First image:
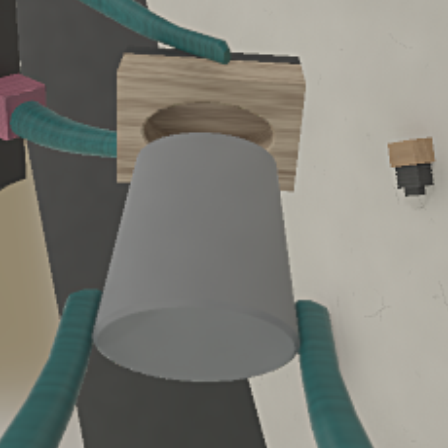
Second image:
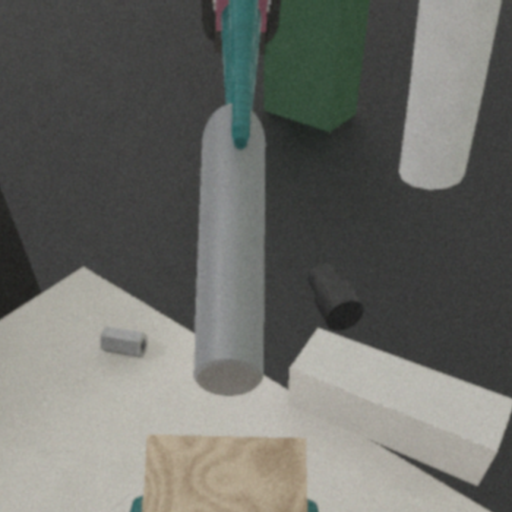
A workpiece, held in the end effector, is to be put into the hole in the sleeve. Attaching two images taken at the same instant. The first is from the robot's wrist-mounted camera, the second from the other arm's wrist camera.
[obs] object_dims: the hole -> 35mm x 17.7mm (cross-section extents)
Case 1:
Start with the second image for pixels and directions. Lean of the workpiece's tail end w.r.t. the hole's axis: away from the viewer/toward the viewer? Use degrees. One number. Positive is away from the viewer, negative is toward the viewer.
0
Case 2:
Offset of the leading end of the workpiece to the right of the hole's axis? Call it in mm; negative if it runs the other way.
0
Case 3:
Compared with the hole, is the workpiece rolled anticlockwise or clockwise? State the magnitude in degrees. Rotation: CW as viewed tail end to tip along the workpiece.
0°
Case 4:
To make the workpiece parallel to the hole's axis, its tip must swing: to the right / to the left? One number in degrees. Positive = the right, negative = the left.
0
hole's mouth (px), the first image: (208, 134)
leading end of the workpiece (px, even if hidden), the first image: (207, 163)
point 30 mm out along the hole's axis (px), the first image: (205, 187)
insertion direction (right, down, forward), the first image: [-0.01, -0.44, 0.90]
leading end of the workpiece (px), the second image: (228, 381)
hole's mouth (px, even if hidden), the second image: (226, 451)
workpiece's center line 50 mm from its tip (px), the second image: (232, 203)
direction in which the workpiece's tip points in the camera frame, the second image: [-0.02, 0.97, -0.24]
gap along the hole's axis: 17 mm
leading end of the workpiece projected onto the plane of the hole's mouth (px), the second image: (226, 451)
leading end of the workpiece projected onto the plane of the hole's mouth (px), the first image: (208, 134)
